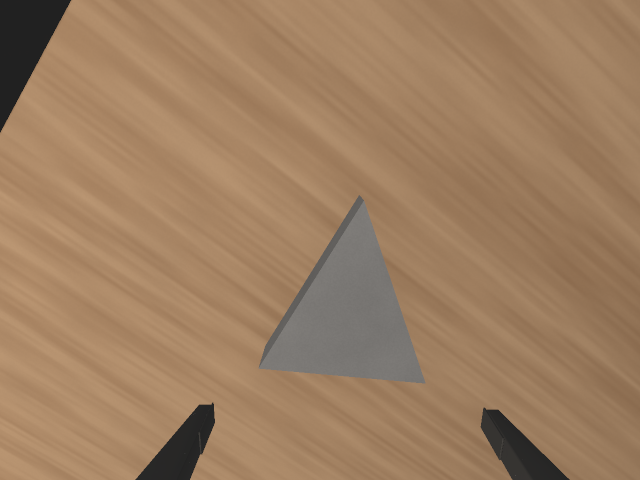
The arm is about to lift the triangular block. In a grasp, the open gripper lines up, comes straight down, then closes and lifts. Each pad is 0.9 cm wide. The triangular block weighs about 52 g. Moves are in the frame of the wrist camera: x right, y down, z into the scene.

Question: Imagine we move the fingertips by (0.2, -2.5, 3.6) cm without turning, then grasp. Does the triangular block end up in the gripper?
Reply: Yes.

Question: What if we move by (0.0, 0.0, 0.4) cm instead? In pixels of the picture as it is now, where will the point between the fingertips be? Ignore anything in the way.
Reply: (346, 409)

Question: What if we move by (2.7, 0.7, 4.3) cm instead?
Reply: (395, 386)

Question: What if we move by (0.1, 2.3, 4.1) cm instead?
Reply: (343, 420)

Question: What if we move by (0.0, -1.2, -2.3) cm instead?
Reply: (353, 412)

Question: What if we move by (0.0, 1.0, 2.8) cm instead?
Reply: (342, 405)

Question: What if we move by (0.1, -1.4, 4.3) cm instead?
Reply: (343, 343)
